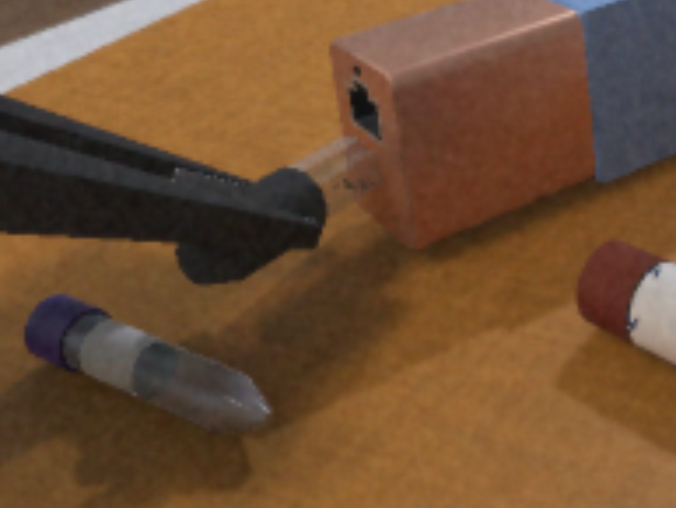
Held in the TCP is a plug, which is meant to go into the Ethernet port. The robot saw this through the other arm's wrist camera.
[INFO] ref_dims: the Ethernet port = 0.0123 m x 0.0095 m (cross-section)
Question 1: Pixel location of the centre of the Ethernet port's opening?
(364, 113)
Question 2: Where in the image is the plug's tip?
(358, 163)
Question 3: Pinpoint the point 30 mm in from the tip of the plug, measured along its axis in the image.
(236, 237)
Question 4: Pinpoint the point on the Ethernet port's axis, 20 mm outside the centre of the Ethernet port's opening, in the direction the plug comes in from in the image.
(264, 147)
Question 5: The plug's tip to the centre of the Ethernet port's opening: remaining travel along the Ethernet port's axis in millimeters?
3.3 mm
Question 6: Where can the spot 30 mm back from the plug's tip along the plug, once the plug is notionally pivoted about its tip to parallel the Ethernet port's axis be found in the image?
(204, 219)
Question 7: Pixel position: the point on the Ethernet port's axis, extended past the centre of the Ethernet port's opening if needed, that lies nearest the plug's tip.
(348, 118)
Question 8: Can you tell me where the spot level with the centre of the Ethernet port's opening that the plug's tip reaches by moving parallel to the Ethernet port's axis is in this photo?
(374, 158)
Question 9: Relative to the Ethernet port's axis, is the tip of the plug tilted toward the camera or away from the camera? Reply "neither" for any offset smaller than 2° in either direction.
Away
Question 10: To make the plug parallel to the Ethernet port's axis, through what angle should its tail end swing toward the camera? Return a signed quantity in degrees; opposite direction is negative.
-19.4
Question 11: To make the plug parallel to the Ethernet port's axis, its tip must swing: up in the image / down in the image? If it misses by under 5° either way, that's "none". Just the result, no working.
Down
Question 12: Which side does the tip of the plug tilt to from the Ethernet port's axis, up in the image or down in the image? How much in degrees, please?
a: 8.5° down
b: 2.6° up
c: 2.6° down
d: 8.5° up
d
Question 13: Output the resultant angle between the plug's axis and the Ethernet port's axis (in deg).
21.1°
